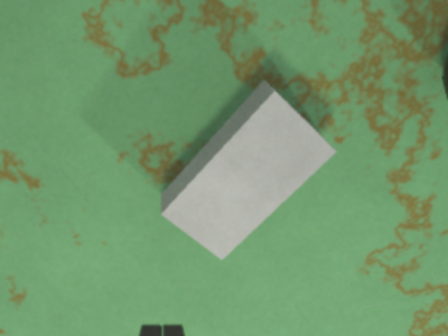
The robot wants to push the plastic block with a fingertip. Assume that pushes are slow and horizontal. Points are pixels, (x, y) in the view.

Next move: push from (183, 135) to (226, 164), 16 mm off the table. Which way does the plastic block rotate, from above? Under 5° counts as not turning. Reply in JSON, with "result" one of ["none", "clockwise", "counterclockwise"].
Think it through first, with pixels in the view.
In the view, it goes mostly right.
The center of mass is at (242, 174).
The push's line passes through the center of mass.
Pushing right, through the center of mass, slides it with almost no turn.
Answer: {"result": "none"}
